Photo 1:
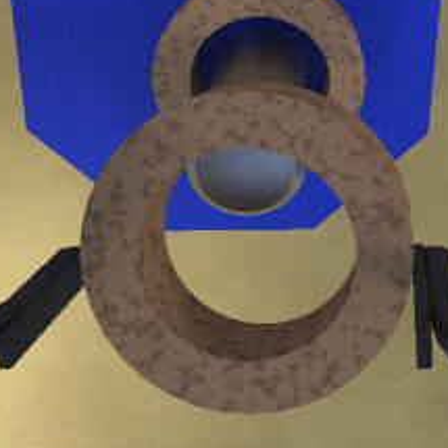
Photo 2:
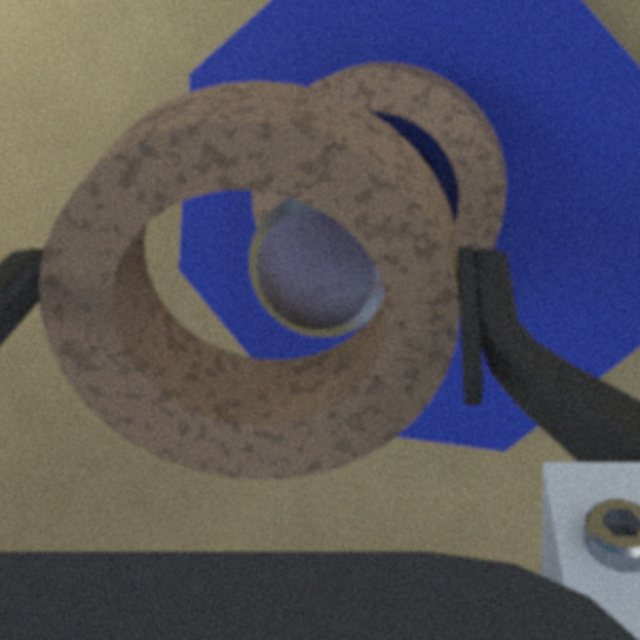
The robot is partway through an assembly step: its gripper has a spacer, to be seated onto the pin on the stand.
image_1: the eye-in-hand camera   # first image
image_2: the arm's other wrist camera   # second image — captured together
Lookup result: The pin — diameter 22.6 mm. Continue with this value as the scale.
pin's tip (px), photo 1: [246, 169]
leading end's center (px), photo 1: [262, 229]
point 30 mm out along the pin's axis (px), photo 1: [229, 266]
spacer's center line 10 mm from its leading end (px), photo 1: [250, 249]
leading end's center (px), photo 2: [269, 256]
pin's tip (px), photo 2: [315, 269]
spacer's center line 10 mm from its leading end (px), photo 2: [254, 299]
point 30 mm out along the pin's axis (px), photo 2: [248, 353]
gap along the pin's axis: 12 mm
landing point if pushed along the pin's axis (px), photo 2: [293, 231]
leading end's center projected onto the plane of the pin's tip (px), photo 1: [266, 195]
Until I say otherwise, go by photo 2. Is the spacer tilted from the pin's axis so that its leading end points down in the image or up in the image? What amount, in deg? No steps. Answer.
15° up
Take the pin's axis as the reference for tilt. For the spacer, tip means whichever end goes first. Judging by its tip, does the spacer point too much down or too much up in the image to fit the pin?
up
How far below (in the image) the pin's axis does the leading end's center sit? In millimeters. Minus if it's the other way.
-6
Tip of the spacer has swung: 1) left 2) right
1
